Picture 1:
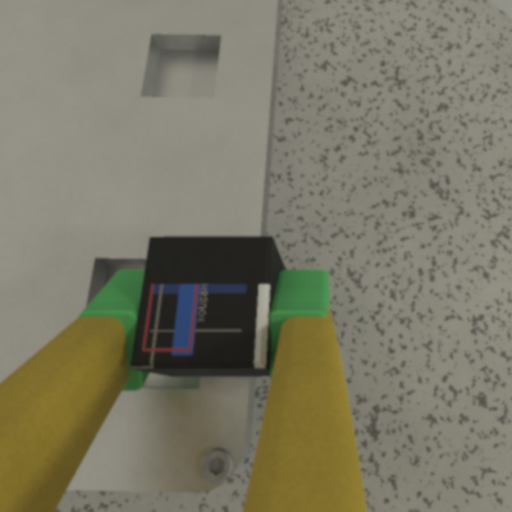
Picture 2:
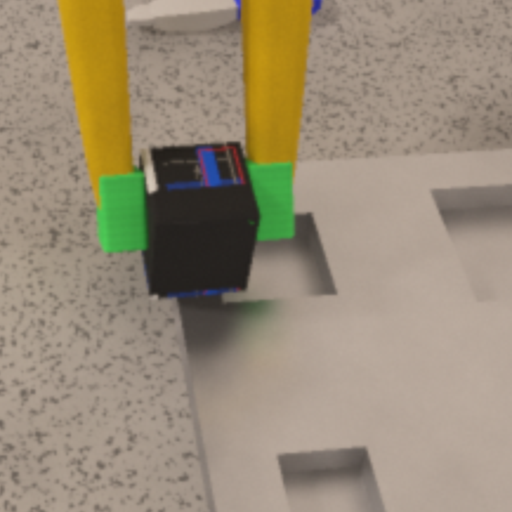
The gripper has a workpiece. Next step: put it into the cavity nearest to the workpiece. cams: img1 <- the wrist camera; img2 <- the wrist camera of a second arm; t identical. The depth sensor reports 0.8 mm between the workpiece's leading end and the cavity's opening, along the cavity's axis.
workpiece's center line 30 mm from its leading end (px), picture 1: (204, 298)
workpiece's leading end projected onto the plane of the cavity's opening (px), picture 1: (232, 321)
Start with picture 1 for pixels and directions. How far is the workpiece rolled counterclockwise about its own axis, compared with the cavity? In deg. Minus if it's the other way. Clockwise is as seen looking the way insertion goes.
1
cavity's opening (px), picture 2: (269, 255)
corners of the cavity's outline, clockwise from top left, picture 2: (204, 219), (311, 212), (337, 294), (223, 302)
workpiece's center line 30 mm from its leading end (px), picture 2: (199, 181)
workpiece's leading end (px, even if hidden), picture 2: (190, 260)
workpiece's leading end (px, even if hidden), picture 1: (232, 320)
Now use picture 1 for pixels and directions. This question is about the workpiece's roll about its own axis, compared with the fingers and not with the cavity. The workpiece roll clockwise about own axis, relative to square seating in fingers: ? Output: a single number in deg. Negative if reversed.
0
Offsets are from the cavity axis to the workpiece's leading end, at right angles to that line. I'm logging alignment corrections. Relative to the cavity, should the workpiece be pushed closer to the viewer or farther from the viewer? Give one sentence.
It should be pushed farther from the viewer.
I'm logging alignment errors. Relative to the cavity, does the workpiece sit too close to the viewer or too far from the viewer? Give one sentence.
It sits too close to the viewer.
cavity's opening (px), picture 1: (144, 320)
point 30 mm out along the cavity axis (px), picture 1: (94, 307)
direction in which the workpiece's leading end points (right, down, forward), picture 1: [0.00, 0.43, 0.90]
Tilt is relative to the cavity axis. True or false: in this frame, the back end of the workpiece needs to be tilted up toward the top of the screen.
False
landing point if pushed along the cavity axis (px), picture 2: (189, 262)
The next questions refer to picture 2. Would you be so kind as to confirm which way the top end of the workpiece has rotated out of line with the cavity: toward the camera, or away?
Toward
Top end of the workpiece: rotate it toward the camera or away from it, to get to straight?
Away
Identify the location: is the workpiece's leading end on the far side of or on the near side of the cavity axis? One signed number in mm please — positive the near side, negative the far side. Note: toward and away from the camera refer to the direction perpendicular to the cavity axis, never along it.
6.1
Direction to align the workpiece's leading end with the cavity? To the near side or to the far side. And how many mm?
far side, 6.1 mm
